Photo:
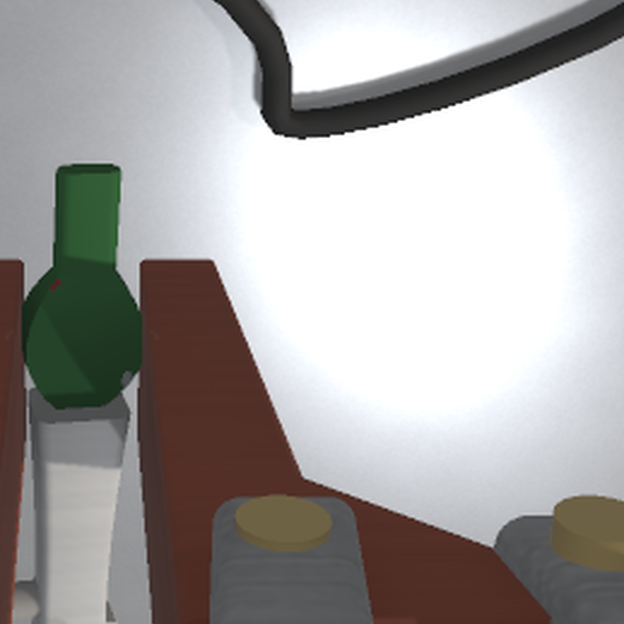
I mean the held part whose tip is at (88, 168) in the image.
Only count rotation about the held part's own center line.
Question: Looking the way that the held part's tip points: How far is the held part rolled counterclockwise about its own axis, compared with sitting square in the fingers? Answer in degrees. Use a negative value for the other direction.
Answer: -12
